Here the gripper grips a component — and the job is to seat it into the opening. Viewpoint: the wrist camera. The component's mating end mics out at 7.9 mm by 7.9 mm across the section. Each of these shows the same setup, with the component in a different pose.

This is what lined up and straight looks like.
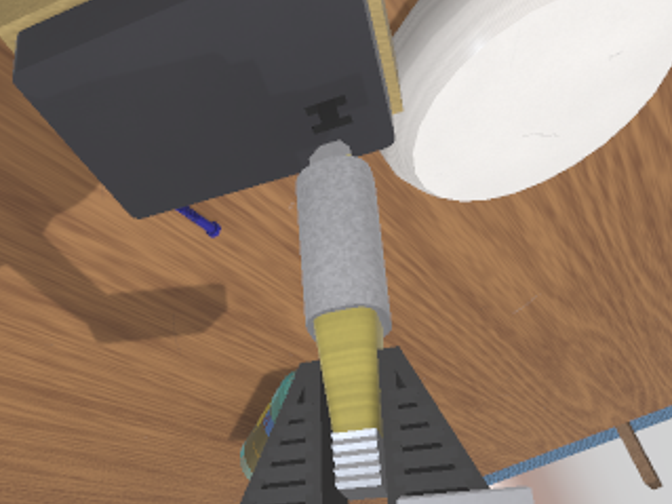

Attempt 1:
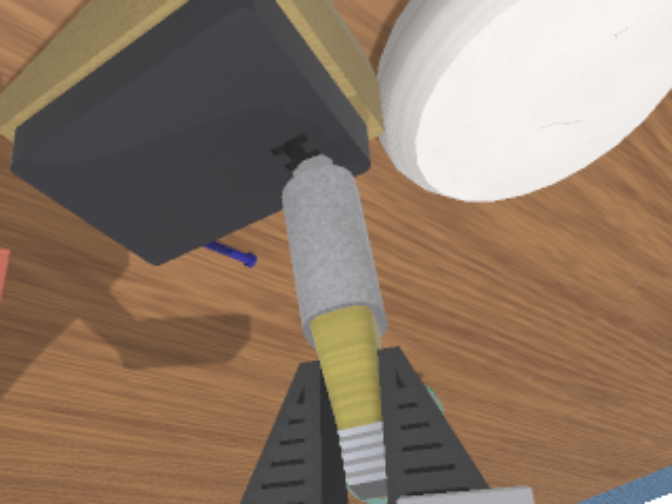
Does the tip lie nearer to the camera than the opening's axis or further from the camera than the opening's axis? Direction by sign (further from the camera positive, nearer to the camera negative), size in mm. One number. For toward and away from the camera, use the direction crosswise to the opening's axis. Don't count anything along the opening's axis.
-3.2
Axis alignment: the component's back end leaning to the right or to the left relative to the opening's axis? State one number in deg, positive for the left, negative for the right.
-5
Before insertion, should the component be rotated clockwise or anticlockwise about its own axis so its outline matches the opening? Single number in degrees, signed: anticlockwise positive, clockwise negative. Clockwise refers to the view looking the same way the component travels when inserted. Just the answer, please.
14
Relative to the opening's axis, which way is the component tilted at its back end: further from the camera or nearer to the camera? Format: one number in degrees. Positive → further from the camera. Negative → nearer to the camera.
-3

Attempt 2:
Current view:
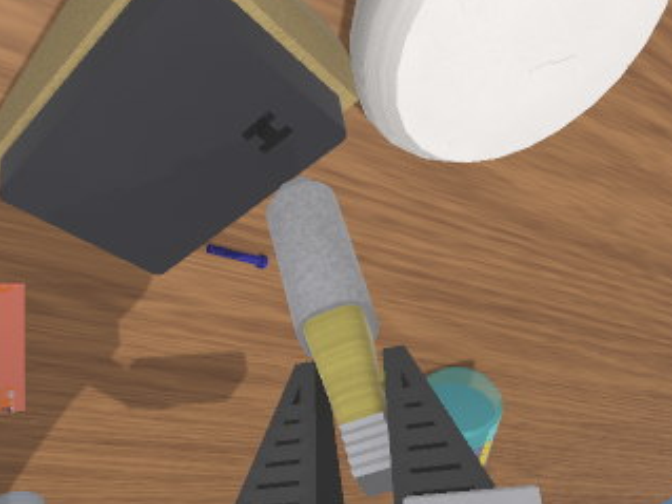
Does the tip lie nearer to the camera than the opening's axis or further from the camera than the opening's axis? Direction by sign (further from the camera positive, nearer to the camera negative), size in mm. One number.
5.9
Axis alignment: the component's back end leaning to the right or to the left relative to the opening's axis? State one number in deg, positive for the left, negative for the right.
-5
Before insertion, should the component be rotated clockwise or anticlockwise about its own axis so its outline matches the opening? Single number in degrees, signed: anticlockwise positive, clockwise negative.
23
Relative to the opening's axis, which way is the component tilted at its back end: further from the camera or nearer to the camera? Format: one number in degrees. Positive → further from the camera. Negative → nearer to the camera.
-6
